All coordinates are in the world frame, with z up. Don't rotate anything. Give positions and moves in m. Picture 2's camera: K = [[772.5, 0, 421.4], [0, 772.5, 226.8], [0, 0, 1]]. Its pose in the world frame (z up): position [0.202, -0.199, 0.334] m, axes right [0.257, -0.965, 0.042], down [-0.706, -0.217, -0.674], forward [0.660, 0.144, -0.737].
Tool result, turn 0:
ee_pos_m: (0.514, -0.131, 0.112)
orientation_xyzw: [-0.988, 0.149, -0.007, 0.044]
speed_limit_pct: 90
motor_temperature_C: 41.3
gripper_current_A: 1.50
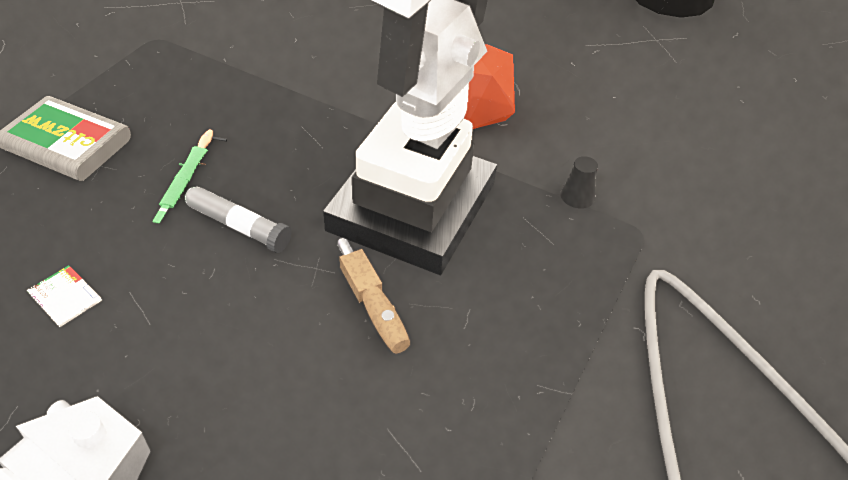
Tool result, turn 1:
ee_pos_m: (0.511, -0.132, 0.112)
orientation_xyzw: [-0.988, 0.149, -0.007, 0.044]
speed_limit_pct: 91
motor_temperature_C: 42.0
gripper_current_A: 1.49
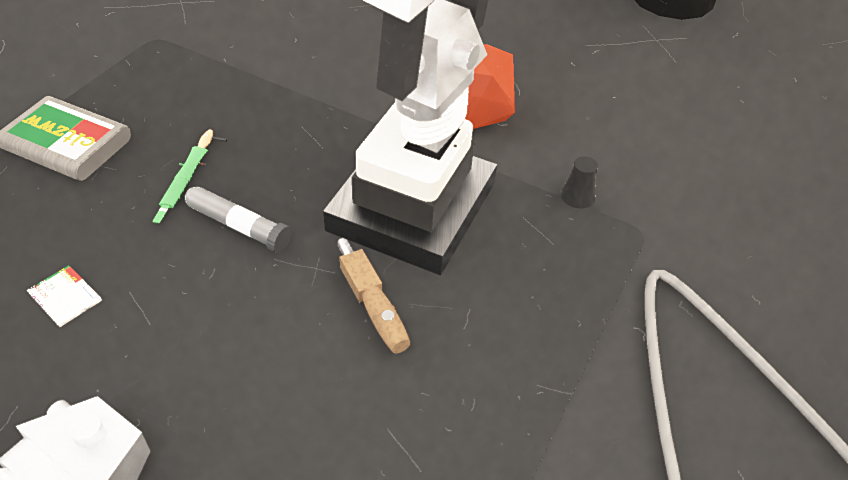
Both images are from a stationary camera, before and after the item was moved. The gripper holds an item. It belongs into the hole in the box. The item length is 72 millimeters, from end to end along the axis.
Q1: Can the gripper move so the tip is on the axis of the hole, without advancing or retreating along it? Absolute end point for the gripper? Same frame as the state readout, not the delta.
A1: (0.513, -0.131, 0.112)
